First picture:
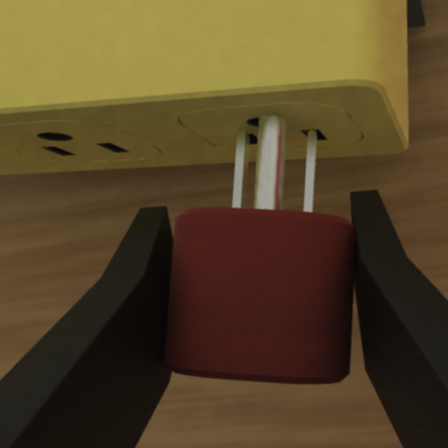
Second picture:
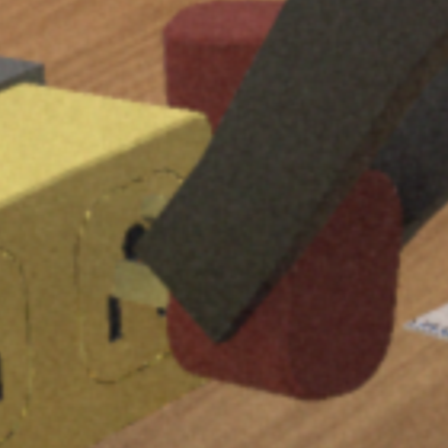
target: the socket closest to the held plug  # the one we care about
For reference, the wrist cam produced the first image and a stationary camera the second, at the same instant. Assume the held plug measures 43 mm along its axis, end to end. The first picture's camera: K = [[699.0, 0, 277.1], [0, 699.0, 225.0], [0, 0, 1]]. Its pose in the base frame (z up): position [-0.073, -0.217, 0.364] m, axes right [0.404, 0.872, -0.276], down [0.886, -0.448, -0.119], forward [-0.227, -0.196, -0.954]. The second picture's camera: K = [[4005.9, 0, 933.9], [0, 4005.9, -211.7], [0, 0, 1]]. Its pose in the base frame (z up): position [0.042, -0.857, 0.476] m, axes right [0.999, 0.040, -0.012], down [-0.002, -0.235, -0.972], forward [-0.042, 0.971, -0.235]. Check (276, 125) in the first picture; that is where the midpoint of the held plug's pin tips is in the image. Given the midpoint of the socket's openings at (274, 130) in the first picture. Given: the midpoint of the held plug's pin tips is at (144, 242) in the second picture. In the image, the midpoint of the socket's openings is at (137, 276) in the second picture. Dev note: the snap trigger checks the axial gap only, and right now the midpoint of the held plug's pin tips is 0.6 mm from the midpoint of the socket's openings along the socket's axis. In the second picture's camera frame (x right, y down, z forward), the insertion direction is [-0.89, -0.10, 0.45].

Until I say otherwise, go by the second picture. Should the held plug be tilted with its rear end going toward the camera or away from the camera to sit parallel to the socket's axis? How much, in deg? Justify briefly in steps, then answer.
If it were straight, the held plug would be seen about 53° from end-on
It's seen about 50° from end-on
Its rear end leans 53 - 50 = 3° toward the camera, so its leading end points away from the camera
So: Away, 3 degrees
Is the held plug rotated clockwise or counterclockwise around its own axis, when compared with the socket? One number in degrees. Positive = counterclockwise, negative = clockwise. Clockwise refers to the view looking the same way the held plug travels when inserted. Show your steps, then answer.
Across its leading end, its midline runs from (141, 291) to (148, 193)
Matched to the socket, that would run from (147, 289) to (142, 195)
So it's rolled about 12° clockwise
So: -12
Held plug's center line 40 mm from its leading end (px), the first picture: (262, 355)
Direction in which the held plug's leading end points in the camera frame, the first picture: [0.06, -0.99, 0.11]
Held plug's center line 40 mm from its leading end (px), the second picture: (334, 283)
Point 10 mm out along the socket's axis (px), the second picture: (185, 285)
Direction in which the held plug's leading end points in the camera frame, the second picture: [-0.86, -0.11, 0.50]
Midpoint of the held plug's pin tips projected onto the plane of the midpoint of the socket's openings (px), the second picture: (142, 242)
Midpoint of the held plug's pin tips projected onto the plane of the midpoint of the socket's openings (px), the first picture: (276, 122)
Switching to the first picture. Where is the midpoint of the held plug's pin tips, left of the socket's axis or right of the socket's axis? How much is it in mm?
Right, 0.3 mm
